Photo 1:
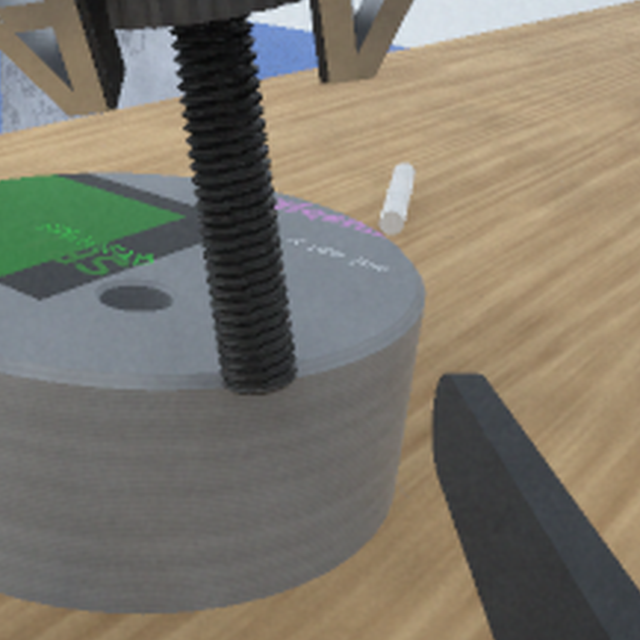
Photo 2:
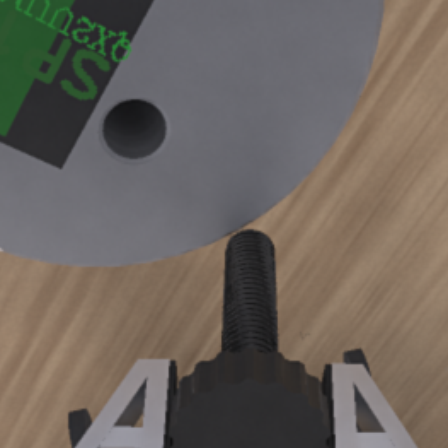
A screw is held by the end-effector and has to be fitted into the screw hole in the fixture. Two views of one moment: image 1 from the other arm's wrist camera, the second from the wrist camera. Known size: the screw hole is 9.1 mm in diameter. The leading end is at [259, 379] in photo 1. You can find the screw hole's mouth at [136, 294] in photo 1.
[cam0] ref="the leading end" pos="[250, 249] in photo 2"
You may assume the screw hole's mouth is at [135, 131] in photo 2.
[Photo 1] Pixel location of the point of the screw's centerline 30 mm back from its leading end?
[220, 90]
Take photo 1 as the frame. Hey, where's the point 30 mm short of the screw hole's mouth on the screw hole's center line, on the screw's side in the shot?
[147, 47]
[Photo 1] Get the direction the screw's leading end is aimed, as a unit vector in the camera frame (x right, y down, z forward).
[0.16, 0.92, 0.36]
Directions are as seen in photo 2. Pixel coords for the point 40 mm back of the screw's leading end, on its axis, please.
[249, 423]
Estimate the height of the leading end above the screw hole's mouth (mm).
0.9 mm
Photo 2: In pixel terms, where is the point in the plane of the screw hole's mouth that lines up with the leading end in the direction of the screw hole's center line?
[248, 246]
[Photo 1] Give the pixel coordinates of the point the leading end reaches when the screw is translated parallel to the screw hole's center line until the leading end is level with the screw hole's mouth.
[259, 387]
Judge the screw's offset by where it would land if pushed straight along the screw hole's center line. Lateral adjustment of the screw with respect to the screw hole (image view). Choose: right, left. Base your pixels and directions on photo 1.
Left
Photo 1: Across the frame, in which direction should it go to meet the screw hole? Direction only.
left
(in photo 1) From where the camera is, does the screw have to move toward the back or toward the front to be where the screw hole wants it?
back
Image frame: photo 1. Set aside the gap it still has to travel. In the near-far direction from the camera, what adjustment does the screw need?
Move it farther from the camera.
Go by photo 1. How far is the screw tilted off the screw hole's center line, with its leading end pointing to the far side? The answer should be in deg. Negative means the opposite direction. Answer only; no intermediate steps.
-1
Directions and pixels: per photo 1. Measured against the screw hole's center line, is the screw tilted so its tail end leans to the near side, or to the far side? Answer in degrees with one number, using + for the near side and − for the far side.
-1
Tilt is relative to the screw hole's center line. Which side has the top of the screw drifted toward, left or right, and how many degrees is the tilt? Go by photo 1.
Left, 12°
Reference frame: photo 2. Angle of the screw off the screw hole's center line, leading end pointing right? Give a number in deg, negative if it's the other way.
+12
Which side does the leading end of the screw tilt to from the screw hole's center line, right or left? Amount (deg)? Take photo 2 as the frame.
right, 12°
